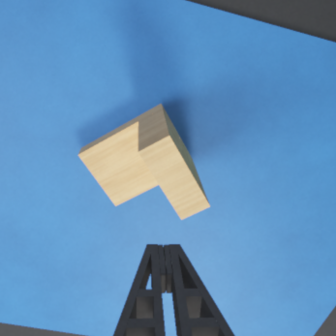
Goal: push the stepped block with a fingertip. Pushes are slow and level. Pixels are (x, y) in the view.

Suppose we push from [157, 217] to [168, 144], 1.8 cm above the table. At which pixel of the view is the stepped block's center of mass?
[153, 158]

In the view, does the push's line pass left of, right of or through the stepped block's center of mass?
Right of it

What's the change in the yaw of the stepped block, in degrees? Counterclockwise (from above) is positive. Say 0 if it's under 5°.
41
